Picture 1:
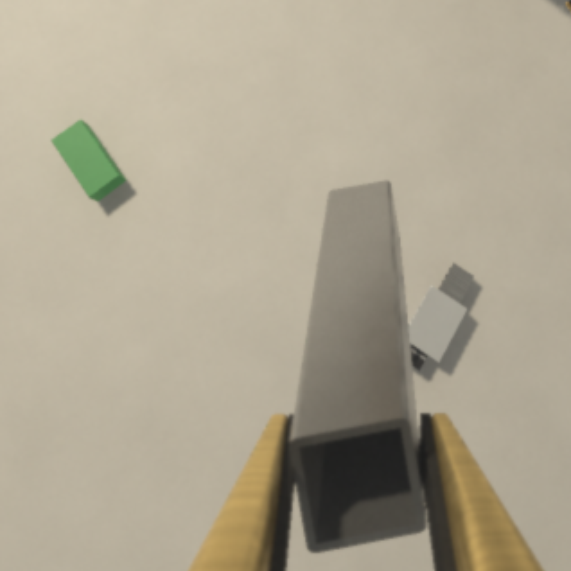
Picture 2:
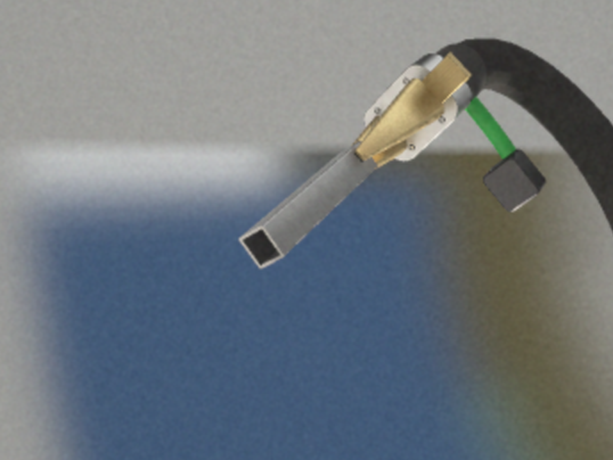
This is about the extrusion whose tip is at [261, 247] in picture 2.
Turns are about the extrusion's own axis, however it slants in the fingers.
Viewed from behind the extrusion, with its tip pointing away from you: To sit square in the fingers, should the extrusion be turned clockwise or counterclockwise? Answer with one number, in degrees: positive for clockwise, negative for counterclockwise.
11.8
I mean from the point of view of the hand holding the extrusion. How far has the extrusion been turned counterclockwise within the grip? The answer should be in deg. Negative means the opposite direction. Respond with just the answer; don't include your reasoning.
11.8
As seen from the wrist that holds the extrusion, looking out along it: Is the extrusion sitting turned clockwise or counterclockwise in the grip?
counterclockwise
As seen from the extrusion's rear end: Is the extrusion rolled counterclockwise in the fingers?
yes
